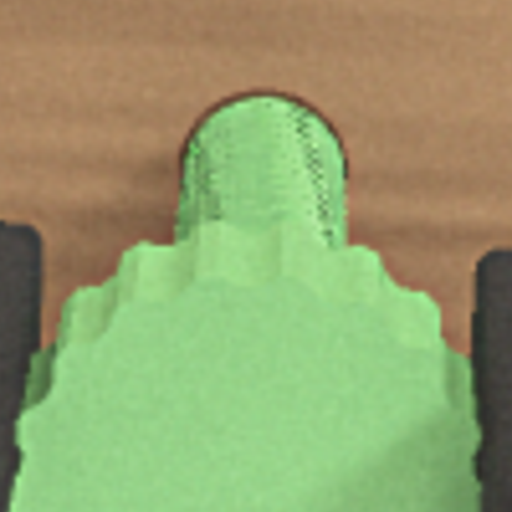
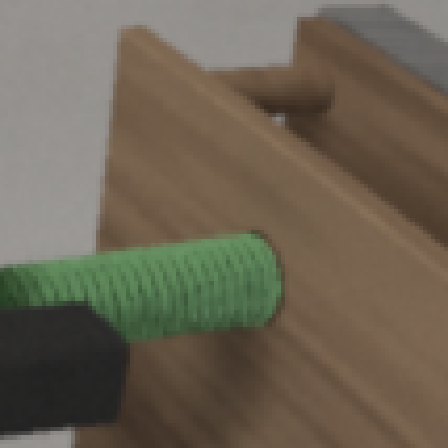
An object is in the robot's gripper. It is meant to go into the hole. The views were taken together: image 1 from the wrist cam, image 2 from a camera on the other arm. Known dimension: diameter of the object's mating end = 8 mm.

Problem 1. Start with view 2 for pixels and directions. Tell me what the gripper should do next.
It's lined up and straight, so push it straight in.
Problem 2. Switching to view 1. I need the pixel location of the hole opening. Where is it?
(263, 170)
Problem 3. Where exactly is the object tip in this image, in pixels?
(263, 171)
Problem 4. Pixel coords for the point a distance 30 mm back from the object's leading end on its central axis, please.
(249, 451)
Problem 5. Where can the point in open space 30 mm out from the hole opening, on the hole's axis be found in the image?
(247, 450)
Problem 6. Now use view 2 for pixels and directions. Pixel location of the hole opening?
(258, 278)
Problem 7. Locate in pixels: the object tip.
(257, 278)
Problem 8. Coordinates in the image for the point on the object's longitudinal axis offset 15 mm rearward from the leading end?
(104, 299)
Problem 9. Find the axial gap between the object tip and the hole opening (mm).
0 mm
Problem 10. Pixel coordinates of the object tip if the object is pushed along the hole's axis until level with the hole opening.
(258, 278)
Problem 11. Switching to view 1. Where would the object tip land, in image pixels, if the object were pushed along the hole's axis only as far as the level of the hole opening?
(263, 170)
